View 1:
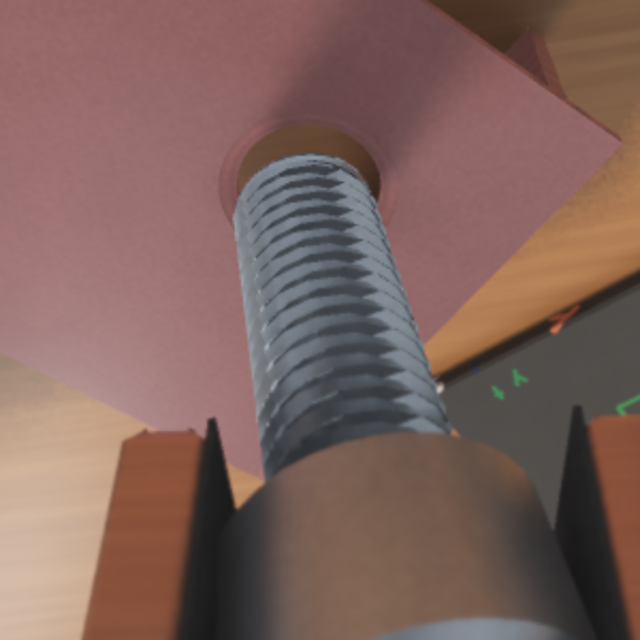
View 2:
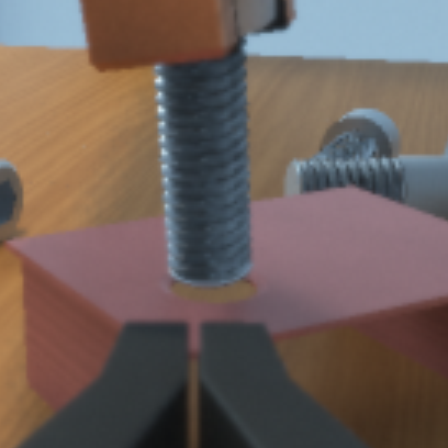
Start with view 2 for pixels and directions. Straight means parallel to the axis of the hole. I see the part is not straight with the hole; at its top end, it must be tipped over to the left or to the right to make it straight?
It must be tipped to the right.

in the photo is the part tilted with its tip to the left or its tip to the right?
right

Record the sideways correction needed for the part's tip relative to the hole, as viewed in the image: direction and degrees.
Left, 4°

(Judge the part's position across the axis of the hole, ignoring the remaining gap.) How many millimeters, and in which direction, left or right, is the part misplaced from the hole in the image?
1 mm, left

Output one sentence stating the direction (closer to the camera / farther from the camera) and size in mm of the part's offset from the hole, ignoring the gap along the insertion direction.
The part is 1 mm farther from the camera.

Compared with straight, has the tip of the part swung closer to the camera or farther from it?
farther
